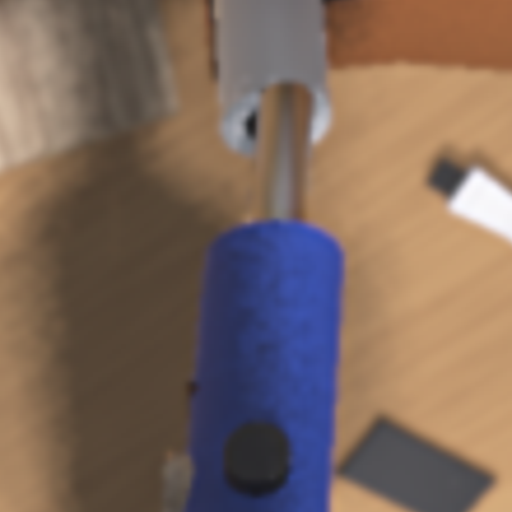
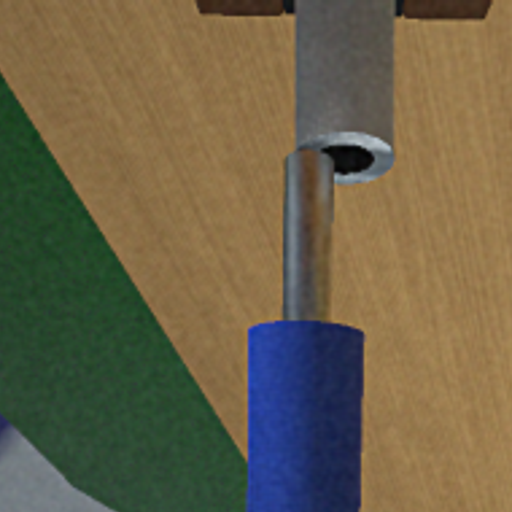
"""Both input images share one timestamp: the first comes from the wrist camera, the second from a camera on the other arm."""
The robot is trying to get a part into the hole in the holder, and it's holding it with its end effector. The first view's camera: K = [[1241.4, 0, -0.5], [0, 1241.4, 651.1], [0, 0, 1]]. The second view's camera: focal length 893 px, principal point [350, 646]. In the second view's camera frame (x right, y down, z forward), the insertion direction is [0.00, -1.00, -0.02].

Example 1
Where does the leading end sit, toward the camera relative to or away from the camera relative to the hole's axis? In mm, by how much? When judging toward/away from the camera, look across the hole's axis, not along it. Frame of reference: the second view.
toward, 1 mm
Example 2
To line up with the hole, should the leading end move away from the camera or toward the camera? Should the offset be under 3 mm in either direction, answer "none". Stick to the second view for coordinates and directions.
none
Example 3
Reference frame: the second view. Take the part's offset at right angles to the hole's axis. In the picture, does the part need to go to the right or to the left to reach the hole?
It needs to go to the right.
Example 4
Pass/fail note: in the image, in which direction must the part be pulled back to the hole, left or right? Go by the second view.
Right
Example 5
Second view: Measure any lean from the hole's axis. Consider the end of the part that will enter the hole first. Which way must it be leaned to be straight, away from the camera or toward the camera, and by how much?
Away from the camera, 7°
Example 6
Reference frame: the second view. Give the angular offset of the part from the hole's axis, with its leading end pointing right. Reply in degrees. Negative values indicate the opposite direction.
1
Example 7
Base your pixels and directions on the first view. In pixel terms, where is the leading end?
[286, 99]
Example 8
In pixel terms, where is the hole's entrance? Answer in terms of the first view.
[275, 122]
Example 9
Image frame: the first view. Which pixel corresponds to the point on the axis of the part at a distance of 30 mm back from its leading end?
[260, 442]
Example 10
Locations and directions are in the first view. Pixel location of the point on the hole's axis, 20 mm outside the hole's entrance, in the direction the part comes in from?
[291, 340]
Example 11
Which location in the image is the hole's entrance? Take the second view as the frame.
[344, 159]
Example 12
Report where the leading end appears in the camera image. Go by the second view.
[309, 159]
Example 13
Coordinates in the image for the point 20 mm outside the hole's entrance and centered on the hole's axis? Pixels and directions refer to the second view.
[345, 384]
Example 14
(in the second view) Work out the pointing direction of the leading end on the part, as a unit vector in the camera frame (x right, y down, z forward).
[0.02, -0.99, -0.14]
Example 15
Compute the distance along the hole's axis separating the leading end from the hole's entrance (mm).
0 mm
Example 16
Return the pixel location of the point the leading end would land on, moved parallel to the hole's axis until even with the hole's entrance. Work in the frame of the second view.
[309, 155]
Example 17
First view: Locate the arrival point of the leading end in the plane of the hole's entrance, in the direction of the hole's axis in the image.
[285, 95]
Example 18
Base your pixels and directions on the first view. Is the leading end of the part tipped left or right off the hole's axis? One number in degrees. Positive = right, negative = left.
7
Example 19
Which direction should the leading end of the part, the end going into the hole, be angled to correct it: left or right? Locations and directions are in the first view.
left
